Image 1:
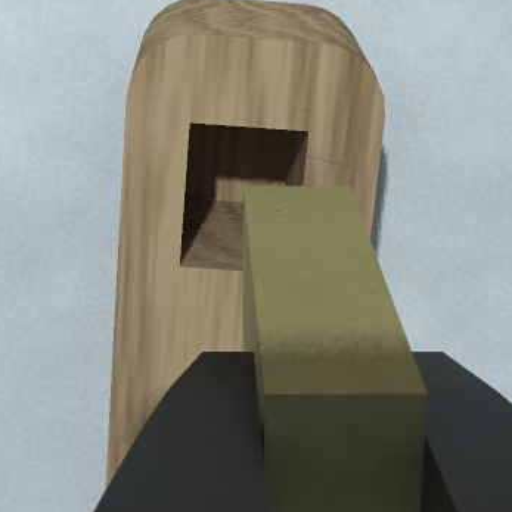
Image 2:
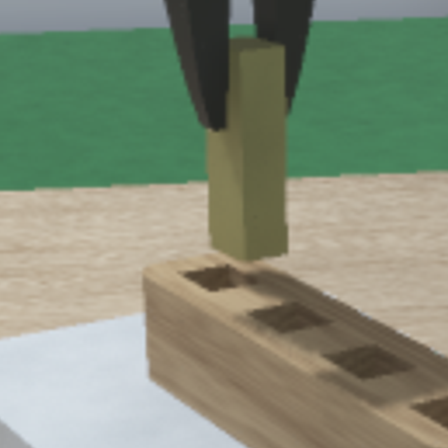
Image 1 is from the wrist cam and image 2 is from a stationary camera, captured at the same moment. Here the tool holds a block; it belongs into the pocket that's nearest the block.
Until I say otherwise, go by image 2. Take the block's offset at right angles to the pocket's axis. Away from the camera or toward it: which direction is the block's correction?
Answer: Away from the camera.

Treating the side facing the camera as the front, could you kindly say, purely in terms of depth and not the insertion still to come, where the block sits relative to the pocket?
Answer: In front of it

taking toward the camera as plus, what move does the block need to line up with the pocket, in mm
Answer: -0.8 mm

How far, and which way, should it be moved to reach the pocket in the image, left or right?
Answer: 9.4 mm left
